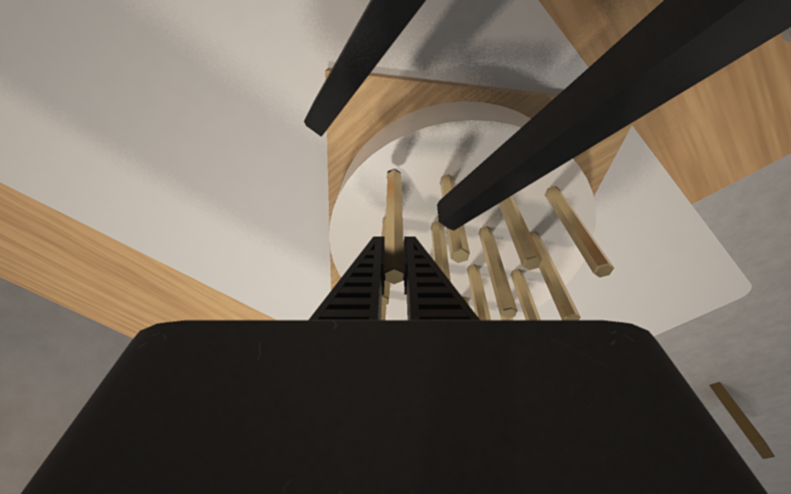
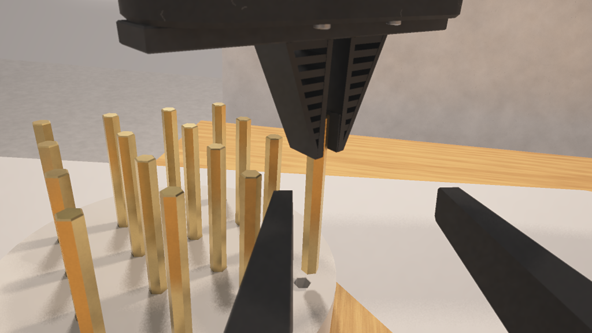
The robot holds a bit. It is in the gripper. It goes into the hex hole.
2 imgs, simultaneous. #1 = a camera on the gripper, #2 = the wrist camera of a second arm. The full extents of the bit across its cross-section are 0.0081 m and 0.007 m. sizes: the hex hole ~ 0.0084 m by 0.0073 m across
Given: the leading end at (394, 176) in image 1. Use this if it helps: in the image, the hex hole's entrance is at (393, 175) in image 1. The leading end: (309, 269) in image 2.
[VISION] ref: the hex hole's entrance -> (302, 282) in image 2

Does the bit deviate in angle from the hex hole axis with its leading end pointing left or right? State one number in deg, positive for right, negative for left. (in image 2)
2
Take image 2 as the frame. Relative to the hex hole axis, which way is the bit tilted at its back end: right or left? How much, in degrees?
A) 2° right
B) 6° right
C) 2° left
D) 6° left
C
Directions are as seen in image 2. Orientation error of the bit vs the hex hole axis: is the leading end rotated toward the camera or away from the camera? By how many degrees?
2° away
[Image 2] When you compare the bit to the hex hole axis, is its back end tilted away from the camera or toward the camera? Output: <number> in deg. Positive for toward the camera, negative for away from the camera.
2
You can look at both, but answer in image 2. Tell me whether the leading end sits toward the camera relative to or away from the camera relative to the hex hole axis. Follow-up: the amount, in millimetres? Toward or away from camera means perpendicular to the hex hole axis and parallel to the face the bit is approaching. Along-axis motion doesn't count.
3.8 mm toward
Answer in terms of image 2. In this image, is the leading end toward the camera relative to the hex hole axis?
Yes
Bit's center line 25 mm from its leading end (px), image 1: (394, 202)
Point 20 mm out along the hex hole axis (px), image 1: (392, 193)
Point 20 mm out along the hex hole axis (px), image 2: (305, 248)
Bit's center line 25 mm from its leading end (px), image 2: (312, 224)
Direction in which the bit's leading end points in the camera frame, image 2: [-0.03, 0.90, 0.43]
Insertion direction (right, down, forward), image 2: [-0.07, 0.91, 0.41]
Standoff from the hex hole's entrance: 11.2 mm
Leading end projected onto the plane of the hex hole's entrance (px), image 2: (307, 288)
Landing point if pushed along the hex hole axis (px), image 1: (395, 167)
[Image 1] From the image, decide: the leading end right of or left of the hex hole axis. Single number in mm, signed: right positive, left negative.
0.3
